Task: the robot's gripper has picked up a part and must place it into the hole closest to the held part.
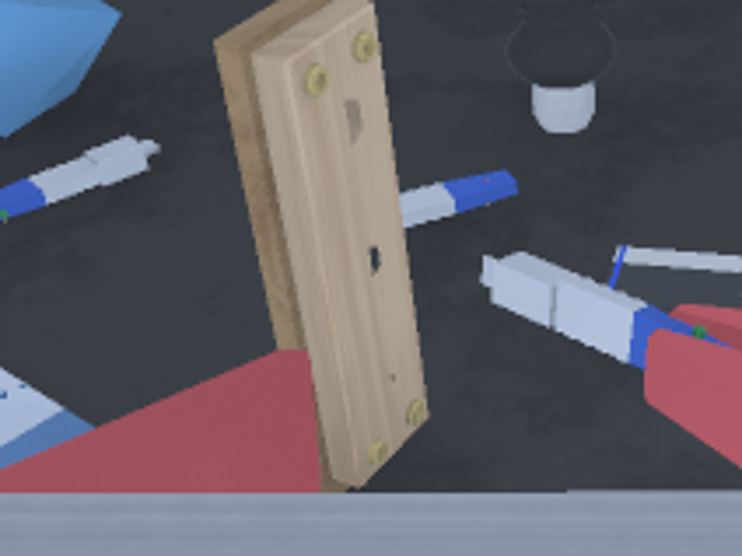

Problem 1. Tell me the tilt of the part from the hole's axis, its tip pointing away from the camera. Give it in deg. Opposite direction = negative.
9.4
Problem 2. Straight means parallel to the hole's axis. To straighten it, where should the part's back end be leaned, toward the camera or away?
It should be leaned away from the camera.
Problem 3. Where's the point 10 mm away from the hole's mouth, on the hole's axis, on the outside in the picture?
(421, 271)
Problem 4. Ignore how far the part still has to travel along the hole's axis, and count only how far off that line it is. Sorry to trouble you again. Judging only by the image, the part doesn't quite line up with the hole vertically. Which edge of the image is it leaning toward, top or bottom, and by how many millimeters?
Top, 4 mm
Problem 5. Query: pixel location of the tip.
(486, 267)
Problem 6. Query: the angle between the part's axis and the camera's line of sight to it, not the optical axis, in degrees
52.9
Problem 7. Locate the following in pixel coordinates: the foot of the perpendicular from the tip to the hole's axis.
(476, 286)
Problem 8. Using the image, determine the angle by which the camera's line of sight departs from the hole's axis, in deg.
57.9
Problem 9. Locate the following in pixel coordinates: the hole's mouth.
(375, 258)
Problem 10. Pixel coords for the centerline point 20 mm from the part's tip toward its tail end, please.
(572, 305)
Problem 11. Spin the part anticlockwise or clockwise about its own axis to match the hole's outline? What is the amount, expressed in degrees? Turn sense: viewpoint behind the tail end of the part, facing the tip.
Hard to tell from this view: probably between 21.0° clockwise and 28.0° anticlockwise. I'd look again from closer, or from another side.
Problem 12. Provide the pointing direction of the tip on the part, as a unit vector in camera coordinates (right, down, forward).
[-0.77, -0.38, 0.51]
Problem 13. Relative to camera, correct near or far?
Near
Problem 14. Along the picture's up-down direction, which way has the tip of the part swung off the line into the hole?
Upward
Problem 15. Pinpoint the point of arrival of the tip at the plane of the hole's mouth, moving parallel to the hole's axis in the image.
(385, 240)
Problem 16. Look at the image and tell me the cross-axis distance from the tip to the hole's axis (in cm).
0.4
